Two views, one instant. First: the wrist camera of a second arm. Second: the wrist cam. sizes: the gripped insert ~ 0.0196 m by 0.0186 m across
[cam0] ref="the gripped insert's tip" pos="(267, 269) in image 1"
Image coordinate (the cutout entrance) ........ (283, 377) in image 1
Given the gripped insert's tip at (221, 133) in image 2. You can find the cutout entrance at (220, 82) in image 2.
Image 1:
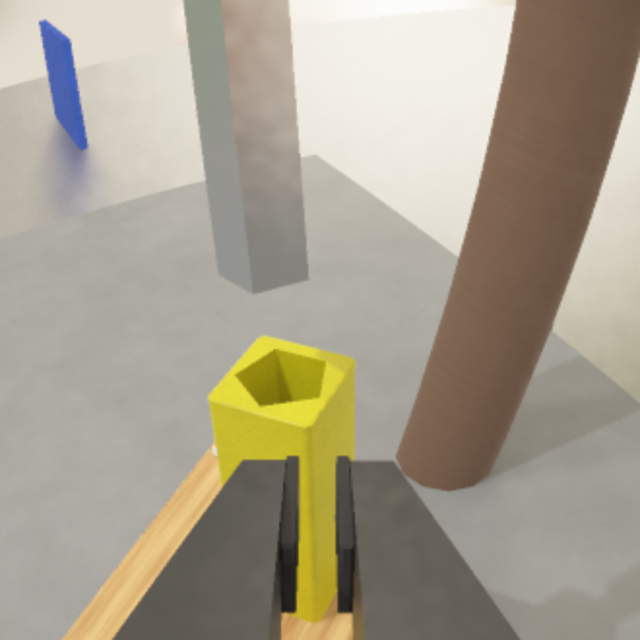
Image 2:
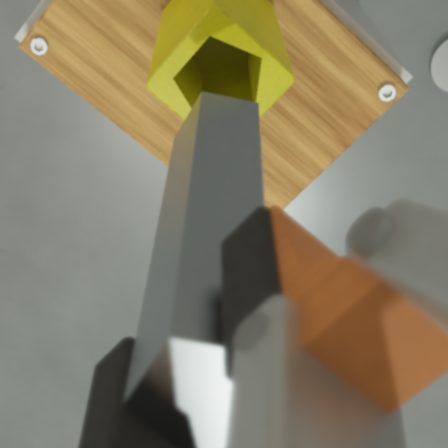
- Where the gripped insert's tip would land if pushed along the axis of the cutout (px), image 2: (220, 90)
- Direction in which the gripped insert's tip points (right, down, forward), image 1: [0.05, 0.73, 0.68]
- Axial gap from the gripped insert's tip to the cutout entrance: 29.3 mm

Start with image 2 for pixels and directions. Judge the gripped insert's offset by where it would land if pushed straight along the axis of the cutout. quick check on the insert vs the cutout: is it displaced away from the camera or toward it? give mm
away from the camera, 1.9 mm

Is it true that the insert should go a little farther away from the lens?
No

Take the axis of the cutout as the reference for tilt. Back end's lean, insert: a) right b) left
b
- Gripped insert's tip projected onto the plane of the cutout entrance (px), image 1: (275, 378)
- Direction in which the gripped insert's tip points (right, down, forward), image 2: [0.08, -0.53, 0.85]

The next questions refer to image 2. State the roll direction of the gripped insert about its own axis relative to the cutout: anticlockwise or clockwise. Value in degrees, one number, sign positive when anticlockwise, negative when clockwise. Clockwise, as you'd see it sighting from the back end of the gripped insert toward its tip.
12

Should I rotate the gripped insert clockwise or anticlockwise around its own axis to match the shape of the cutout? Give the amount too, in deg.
12° clockwise
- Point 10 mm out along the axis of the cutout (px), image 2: (220, 95)

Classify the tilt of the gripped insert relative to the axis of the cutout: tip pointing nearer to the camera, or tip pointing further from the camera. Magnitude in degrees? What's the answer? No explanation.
1° nearer
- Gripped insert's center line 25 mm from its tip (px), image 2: (218, 185)
